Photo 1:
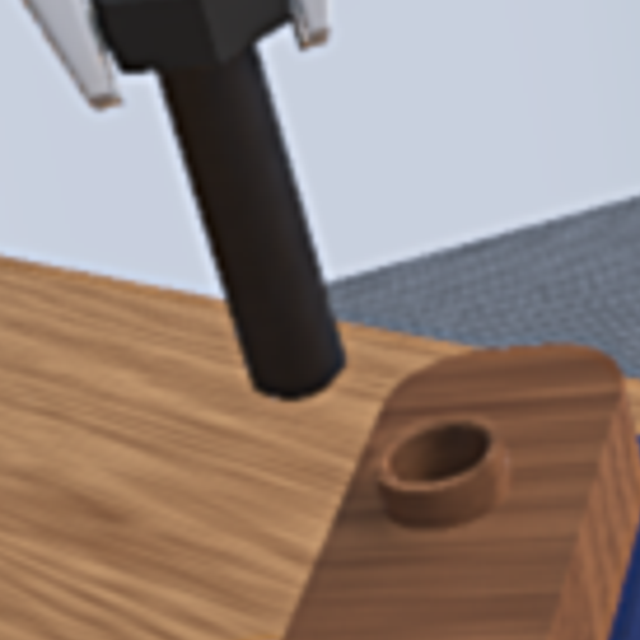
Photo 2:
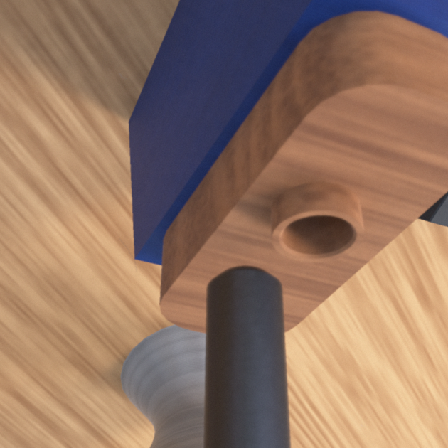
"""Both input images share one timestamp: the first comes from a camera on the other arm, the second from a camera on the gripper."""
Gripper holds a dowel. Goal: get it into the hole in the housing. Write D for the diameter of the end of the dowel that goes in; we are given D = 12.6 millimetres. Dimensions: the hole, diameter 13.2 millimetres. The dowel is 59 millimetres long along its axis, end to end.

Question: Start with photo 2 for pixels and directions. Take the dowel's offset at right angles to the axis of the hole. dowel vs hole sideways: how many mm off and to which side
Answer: 13 mm, left
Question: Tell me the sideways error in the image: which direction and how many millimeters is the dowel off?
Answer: Left, 13 mm
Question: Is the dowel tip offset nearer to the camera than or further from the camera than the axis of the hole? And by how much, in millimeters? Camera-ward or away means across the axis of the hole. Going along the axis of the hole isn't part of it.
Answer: nearer, 7 mm
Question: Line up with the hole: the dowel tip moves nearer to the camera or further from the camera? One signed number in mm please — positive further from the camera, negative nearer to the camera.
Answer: 7
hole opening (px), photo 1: (437, 451)
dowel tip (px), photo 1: (302, 382)
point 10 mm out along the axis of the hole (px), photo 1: (419, 386)
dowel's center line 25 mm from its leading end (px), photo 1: (251, 211)
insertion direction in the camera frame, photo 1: [0.19, 0.85, 0.49]
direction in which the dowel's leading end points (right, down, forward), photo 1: [0.19, 0.85, 0.49]
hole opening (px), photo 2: (317, 237)
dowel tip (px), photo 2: (244, 279)
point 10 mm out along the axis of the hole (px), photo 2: (322, 285)
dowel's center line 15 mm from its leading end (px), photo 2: (245, 363)
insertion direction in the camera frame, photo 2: [-0.03, -0.78, 0.62]
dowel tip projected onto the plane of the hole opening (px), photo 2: (243, 220)
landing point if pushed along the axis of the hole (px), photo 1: (325, 461)
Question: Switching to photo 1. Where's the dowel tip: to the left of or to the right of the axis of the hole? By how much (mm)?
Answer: left, 14 mm
